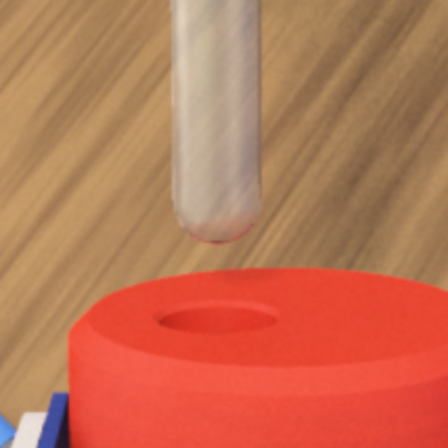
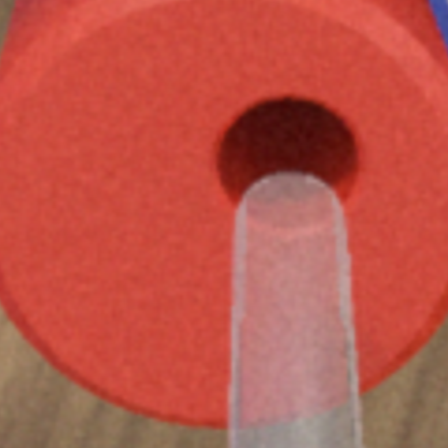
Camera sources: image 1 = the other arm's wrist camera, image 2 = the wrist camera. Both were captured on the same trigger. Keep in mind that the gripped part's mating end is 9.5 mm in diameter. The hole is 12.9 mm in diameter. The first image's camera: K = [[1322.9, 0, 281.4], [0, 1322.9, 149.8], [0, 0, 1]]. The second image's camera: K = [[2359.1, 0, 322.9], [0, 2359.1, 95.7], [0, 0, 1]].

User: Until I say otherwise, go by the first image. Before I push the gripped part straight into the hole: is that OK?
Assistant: Yes. It's lined up and straight, so guide it straight in.
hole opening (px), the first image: (218, 315)
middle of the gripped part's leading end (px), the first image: (217, 242)
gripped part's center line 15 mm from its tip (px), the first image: (216, 104)
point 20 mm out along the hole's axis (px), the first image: (216, 133)
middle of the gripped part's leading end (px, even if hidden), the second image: (289, 205)
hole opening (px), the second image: (288, 166)
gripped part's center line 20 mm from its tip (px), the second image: (292, 312)
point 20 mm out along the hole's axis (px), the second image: (291, 266)
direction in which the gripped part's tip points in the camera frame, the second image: [-0.02, -0.38, 0.92]
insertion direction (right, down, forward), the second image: [-0.02, -0.38, 0.92]
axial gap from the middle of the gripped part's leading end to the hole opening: 8.1 mm
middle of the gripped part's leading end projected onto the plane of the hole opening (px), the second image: (288, 166)
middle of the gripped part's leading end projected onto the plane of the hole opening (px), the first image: (218, 315)
